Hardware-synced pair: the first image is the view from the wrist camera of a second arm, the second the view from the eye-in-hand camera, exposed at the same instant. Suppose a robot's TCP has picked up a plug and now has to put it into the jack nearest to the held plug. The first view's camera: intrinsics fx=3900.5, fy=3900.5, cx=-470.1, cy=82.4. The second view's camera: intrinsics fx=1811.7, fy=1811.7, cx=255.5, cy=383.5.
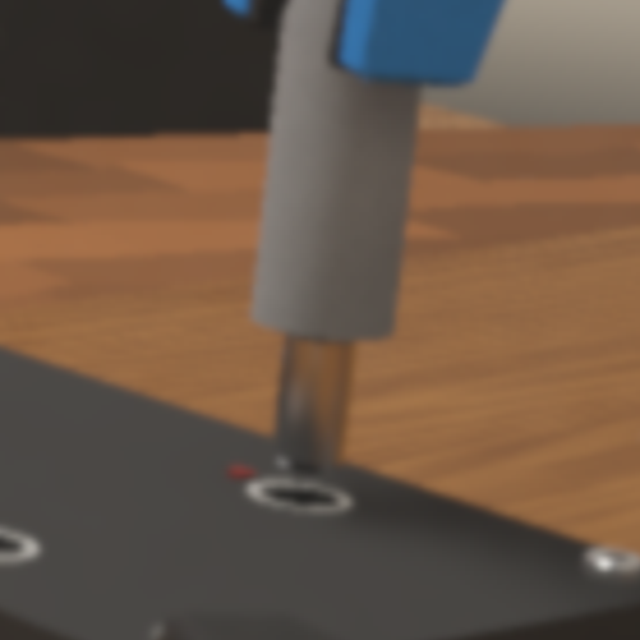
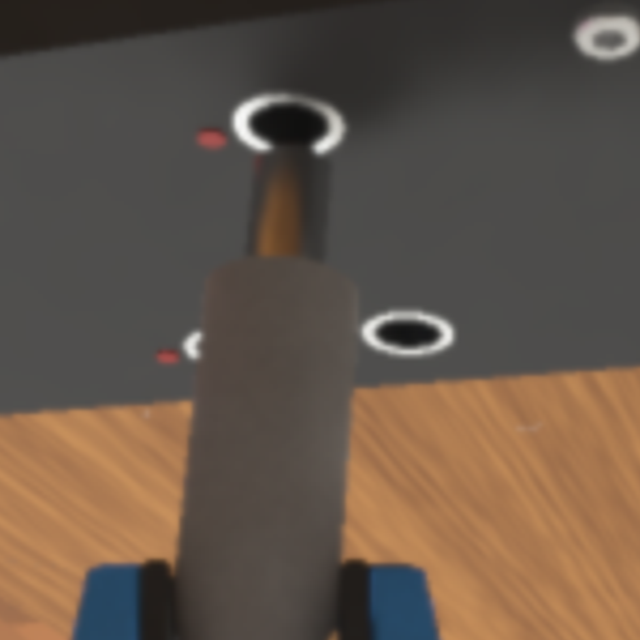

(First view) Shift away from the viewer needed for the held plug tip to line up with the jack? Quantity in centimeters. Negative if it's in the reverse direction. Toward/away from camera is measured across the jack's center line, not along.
0.05
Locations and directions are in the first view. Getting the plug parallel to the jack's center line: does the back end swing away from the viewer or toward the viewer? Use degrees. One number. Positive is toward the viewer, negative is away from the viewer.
0
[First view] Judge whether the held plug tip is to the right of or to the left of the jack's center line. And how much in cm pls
Right, 0.03 cm
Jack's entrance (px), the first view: (299, 496)
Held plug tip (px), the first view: (306, 466)
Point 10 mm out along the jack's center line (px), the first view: (314, 367)
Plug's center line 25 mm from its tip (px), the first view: (342, 140)
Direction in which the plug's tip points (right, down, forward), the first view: [-0.08, 0.98, 0.16]
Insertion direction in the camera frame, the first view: [-0.08, 0.98, 0.16]
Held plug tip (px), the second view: (294, 155)
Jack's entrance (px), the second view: (288, 125)
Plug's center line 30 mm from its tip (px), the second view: (259, 556)
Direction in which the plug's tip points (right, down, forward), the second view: [0.08, -0.91, 0.42]
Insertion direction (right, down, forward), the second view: [0.08, -0.90, 0.42]
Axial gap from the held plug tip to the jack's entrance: 0.25 cm
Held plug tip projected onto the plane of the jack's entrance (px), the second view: (296, 125)
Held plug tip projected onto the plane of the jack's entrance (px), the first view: (302, 498)
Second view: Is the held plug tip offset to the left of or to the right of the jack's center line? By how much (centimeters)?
Right, 0.05 cm
